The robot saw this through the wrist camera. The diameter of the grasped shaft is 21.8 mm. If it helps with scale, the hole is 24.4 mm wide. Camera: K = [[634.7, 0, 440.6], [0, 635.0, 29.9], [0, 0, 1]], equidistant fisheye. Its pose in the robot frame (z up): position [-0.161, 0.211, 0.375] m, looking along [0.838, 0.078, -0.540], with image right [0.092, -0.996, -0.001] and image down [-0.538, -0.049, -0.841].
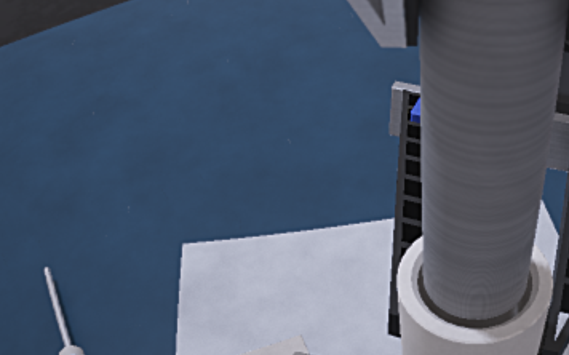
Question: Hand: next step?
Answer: It's lined up and straight, so push it straight in.

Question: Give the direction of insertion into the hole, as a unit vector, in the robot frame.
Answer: [-0.03, 0.01, -1.00]

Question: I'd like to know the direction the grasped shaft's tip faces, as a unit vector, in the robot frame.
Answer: [-0.03, 0.01, -1.00]

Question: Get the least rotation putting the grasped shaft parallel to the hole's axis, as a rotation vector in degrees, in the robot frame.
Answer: [0, 0, 0]
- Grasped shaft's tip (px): (475, 276)
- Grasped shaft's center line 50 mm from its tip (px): (489, 85)
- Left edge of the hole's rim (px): (417, 272)
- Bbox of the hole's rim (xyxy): [417, 234, 533, 324]
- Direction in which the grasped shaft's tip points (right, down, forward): [-0.01, 0.86, 0.52]
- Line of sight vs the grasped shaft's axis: 37°

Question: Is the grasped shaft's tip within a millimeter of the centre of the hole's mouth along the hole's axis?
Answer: Yes
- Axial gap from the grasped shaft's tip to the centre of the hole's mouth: 0.1 mm
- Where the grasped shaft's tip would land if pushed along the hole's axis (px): (475, 277)
